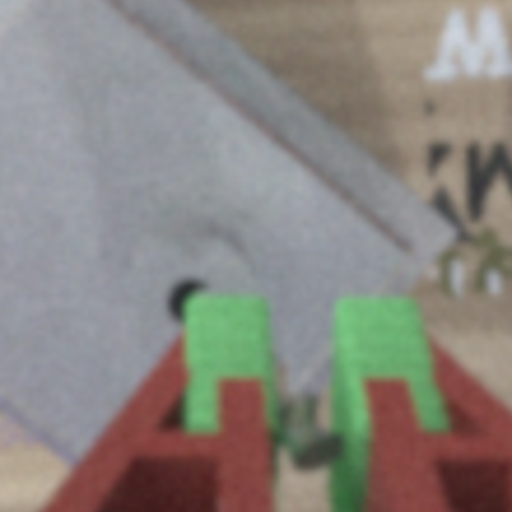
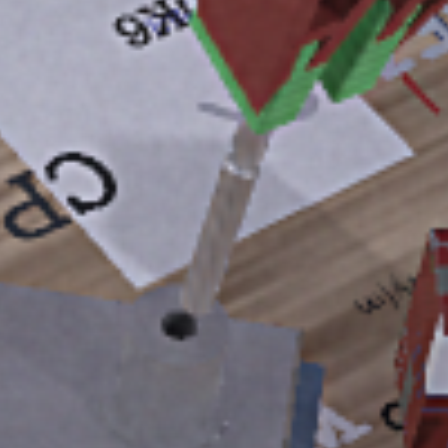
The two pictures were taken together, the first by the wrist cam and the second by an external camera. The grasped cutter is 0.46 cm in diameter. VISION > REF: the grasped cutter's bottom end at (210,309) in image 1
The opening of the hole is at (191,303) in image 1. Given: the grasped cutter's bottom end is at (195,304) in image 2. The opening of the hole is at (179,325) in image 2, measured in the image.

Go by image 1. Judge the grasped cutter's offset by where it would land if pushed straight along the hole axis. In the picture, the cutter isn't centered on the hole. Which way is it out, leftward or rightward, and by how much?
Rightward, 1.9 mm
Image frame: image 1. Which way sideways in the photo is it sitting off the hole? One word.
right
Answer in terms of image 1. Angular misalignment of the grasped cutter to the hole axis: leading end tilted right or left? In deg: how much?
7 degrees left
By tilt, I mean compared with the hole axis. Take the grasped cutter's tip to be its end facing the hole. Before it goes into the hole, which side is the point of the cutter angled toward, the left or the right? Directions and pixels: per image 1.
It's angled toward the left.
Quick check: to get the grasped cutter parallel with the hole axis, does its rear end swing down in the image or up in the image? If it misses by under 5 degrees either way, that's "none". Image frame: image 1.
none
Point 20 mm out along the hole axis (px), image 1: (190,341)
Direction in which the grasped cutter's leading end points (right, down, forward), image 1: [-0.14, -0.17, 0.98]
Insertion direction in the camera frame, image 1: [-0.01, -0.17, 0.99]
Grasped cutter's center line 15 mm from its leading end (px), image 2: (223,220)
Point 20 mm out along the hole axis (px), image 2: (199,218)
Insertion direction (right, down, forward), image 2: [-0.05, 0.50, 0.86]
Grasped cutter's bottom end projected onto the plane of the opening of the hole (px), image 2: (192,320)
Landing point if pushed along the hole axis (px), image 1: (210,304)
